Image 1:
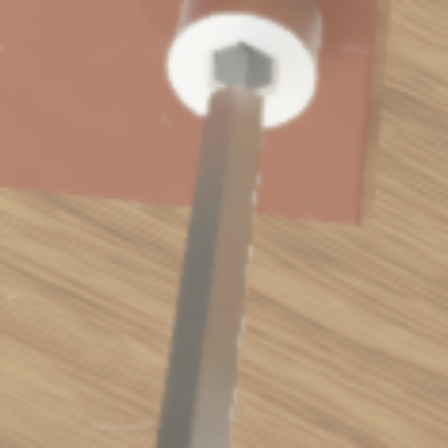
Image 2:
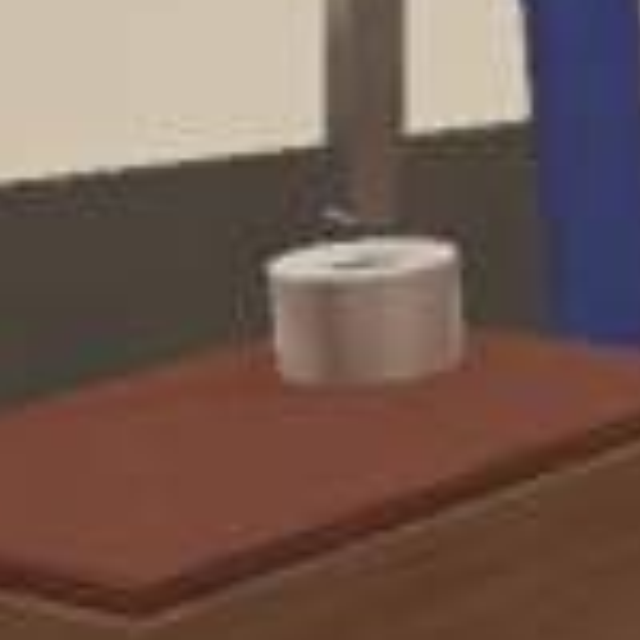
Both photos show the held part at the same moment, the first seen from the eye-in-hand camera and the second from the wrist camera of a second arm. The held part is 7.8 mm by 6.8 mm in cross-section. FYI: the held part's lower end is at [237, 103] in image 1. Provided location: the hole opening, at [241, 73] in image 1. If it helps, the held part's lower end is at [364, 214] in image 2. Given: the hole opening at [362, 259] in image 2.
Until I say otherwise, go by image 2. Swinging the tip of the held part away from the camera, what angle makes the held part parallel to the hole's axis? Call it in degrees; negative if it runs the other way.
-3
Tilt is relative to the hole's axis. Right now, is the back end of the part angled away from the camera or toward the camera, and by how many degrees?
Toward the camera, 3 degrees
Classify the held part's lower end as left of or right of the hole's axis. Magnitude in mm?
Right, 0.6 mm
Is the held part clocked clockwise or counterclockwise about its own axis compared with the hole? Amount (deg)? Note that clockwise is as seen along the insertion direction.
Clockwise, 2 deg
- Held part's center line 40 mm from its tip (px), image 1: [197, 409]
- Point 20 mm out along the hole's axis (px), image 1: [219, 191]
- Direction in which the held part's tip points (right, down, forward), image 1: [0.14, -0.64, 0.75]
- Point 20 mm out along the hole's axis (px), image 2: [342, 54]
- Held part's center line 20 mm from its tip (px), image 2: [363, 8]
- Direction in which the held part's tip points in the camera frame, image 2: [-0.05, 0.96, 0.26]
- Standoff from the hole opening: 4.5 mm
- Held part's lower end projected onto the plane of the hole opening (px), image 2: [368, 259]
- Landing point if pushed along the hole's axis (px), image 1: [241, 78]
